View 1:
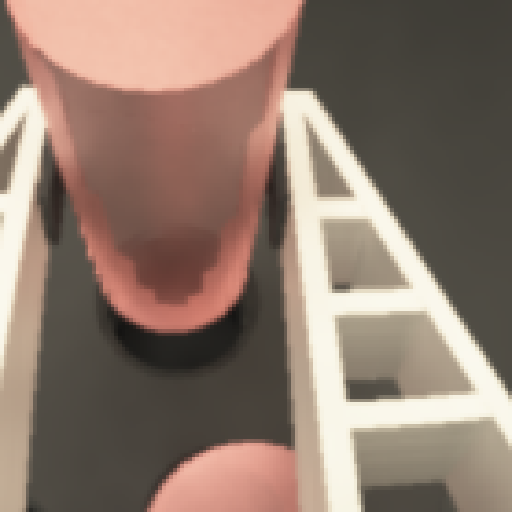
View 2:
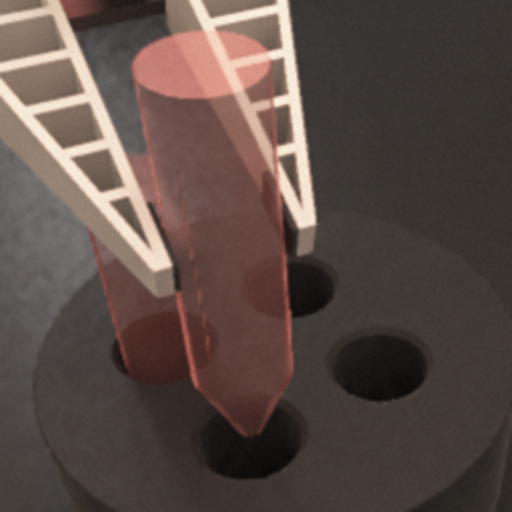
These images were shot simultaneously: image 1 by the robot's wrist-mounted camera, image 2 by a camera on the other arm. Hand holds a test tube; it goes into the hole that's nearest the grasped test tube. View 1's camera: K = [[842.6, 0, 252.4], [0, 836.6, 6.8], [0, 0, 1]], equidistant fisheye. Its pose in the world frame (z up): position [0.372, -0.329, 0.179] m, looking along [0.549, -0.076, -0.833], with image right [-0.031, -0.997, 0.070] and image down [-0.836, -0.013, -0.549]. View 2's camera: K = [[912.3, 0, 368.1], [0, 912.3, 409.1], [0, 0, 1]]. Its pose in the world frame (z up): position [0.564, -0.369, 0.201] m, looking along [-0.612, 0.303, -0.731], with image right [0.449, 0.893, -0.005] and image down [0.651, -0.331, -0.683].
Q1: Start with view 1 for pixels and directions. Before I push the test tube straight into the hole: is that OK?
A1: Yes. It's lined up and straight, so slide it straight in.
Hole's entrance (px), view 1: (177, 300)
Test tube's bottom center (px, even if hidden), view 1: (174, 294)
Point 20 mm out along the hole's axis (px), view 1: (175, 272)
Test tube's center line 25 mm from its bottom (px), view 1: (171, 252)
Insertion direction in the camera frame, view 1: [-0.07, 0.55, 0.83]
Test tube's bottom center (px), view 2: (250, 427)
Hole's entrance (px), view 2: (249, 435)
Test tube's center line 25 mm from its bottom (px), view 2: (241, 359)
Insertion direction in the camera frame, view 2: [0.01, 0.68, 0.73]
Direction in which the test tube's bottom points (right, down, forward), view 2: [-0.01, 0.67, 0.75]
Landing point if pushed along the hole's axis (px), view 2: (251, 436)
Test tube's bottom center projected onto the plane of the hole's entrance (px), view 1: (174, 298)
